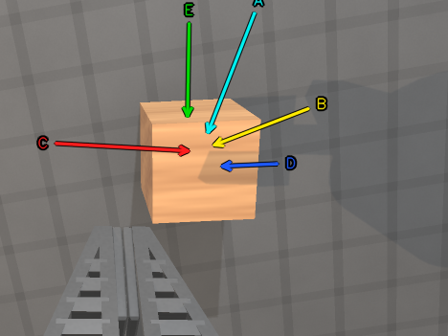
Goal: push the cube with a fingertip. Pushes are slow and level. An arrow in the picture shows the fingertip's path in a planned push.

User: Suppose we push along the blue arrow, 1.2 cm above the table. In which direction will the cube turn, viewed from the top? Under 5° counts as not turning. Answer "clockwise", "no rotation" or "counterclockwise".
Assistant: clockwise

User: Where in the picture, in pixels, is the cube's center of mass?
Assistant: (193, 157)

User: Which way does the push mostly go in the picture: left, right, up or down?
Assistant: left

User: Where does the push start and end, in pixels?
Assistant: From (277, 163) to (222, 166)
